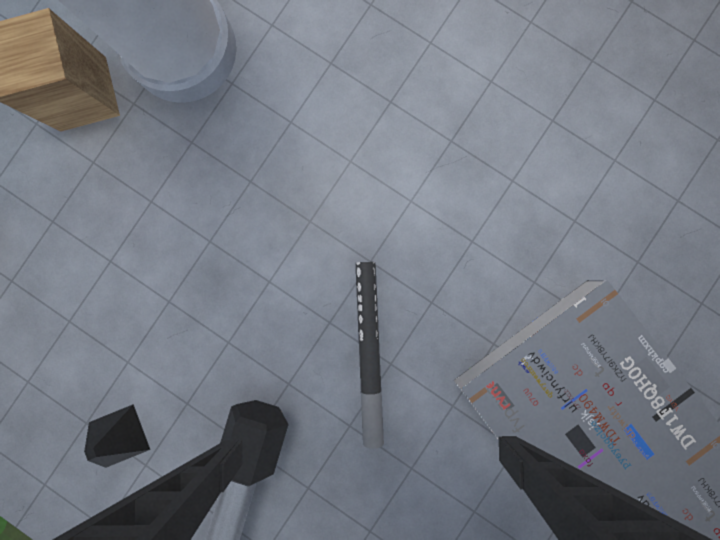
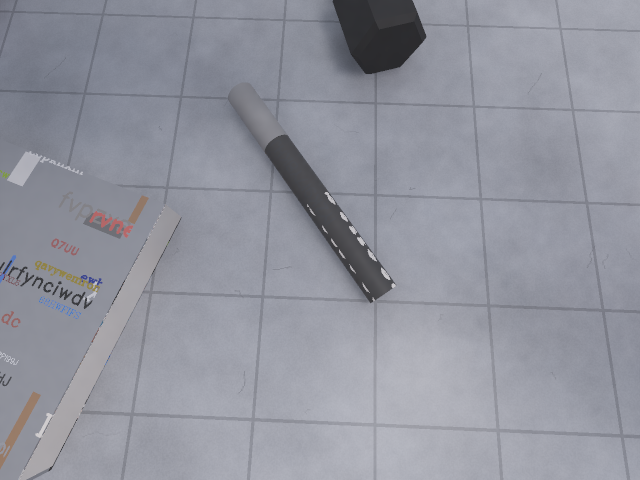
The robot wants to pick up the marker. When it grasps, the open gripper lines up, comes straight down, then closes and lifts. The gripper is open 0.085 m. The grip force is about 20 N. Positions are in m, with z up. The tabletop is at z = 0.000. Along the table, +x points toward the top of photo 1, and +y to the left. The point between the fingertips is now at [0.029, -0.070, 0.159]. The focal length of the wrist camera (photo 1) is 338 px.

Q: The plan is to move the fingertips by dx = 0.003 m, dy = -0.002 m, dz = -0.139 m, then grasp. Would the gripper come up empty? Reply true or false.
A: true

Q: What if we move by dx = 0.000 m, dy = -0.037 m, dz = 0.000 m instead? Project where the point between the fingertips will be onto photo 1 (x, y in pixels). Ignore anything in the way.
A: [482, 452]

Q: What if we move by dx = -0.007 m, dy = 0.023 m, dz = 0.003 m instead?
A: [298, 475]

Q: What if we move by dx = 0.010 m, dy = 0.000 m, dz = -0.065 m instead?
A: [368, 368]

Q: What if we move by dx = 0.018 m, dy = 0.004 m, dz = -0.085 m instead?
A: [361, 346]

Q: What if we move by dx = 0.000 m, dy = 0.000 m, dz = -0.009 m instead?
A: [369, 437]

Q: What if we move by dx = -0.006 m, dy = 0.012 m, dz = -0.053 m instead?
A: [343, 407]

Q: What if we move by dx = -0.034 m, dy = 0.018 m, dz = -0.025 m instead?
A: [323, 503]
